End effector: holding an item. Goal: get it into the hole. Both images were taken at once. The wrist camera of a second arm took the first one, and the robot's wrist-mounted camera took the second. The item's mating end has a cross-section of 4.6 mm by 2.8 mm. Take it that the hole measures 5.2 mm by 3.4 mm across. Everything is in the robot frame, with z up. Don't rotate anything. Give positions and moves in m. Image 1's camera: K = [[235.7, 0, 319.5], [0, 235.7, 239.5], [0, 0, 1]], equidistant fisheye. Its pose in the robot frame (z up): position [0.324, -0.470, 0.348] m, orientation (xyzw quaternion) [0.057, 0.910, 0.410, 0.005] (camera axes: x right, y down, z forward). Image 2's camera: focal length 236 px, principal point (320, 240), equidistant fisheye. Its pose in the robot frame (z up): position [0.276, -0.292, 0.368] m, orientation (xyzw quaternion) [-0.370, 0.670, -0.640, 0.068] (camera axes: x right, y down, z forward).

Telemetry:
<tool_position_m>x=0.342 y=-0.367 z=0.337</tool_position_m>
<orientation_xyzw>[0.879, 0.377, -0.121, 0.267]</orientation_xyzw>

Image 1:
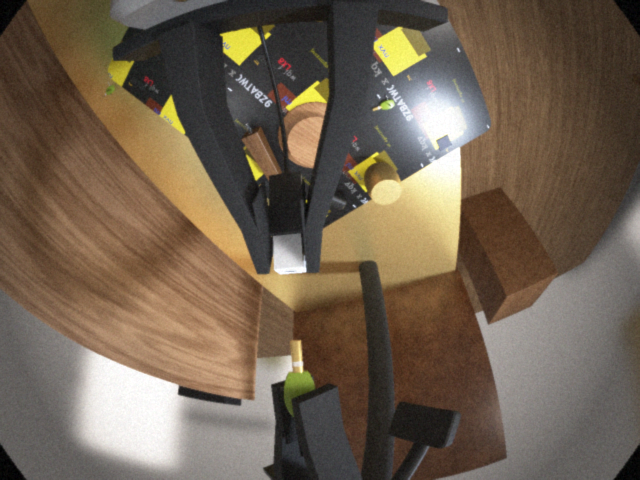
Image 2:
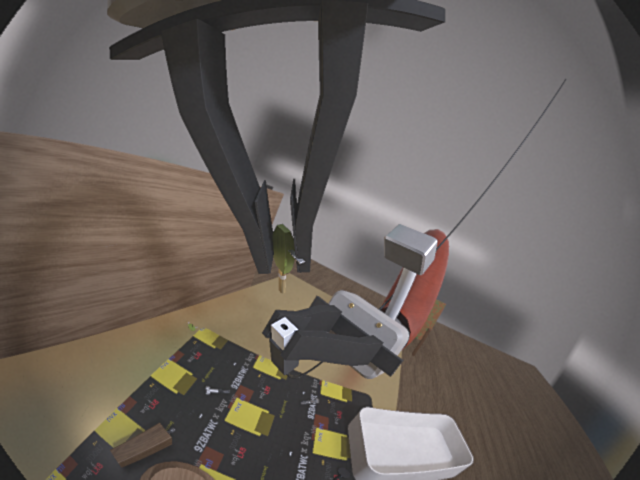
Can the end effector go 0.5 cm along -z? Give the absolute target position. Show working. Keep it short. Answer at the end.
Now at x=0.342 y=-0.367 z=0.337
Move by x=0.000 y=0.000 z=-0.005
x: 0.342 + 0.000 = 0.342
y: -0.367 + 0.000 = -0.367
z: 0.337 - 0.005 = 0.332
Final answer: x=0.342 y=-0.367 z=0.332
